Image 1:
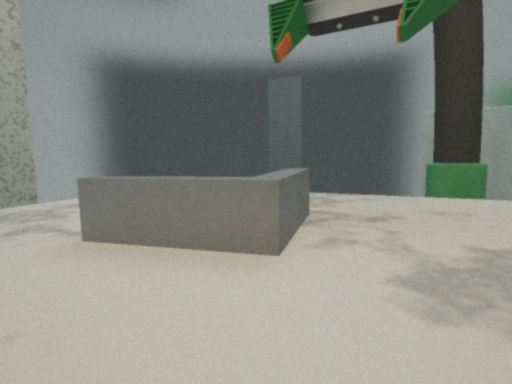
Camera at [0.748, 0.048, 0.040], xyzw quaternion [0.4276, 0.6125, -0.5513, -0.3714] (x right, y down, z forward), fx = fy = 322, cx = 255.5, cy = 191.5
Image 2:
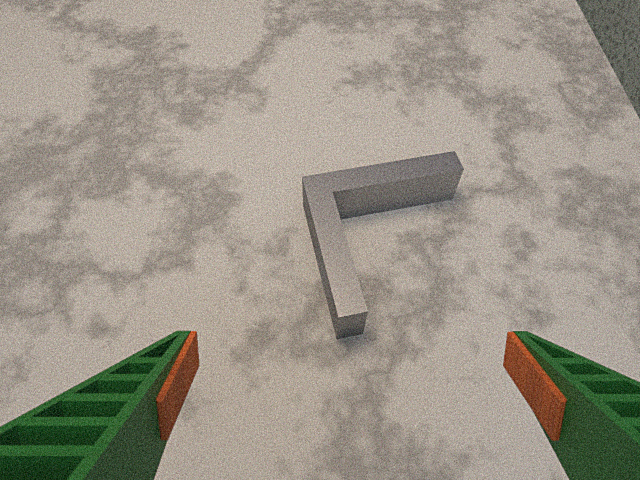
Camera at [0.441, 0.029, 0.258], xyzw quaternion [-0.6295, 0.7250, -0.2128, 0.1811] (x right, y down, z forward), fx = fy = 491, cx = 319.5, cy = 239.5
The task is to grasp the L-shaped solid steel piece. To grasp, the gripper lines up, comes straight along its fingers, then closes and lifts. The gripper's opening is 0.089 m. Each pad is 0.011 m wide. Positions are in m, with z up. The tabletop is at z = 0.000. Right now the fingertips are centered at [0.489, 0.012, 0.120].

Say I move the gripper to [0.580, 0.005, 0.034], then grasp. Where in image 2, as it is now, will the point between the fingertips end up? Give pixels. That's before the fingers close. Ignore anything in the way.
[324, 240]

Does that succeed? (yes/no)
no
